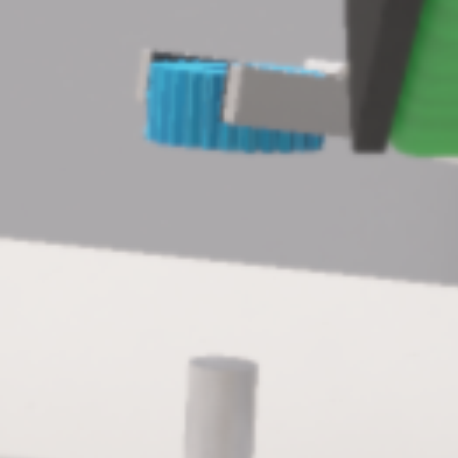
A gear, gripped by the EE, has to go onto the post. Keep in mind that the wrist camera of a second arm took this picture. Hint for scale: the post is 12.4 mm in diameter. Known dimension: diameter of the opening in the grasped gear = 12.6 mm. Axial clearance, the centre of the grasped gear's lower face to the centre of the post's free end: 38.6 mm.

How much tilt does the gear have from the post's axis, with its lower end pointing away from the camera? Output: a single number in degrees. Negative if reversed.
1
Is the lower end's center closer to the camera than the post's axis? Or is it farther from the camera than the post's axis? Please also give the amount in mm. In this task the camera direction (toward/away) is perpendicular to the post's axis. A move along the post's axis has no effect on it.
Unclear from this view: probably between 7.0 mm closer and 5.0 mm farther. I'd look again from closer, or from another side.
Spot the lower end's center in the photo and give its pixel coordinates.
(234, 142)
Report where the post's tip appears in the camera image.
(223, 363)
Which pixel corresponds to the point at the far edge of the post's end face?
(223, 355)
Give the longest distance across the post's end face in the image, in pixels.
71 px
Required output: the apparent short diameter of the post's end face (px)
15 px
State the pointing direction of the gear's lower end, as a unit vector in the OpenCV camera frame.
[-0.05, 1.00, 0.03]
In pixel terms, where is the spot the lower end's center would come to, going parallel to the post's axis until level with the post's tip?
(223, 363)
